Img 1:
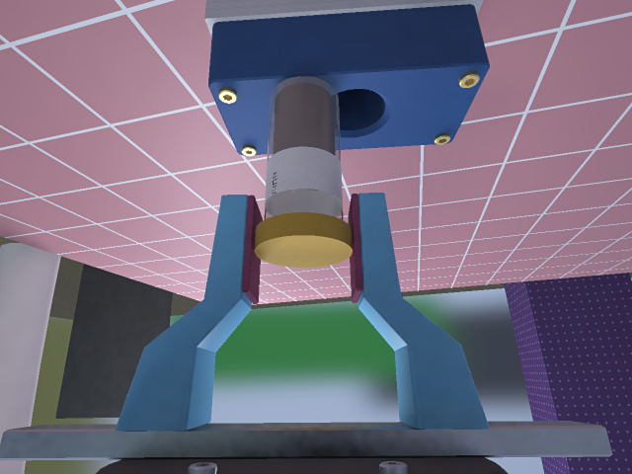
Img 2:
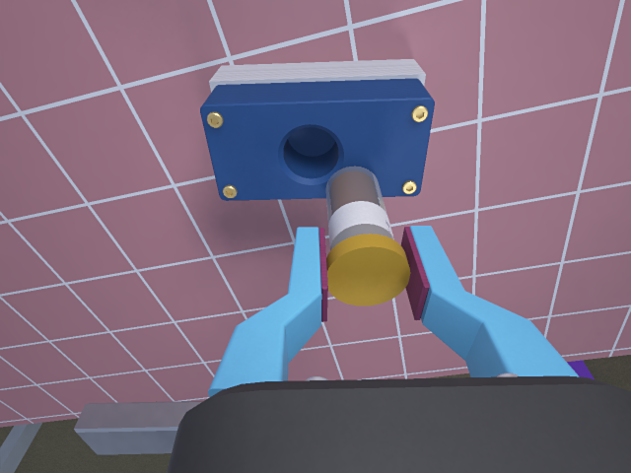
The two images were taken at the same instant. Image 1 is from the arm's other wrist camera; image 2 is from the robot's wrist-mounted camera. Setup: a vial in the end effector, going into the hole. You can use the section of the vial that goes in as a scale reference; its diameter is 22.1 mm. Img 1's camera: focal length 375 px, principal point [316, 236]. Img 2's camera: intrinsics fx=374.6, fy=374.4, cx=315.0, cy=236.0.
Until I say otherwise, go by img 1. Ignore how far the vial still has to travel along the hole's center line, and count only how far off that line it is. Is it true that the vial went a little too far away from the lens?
No
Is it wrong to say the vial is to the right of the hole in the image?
Yes
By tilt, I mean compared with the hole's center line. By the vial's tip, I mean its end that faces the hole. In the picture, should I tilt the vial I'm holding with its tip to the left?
Yes
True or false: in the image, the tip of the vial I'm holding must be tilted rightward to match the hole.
False
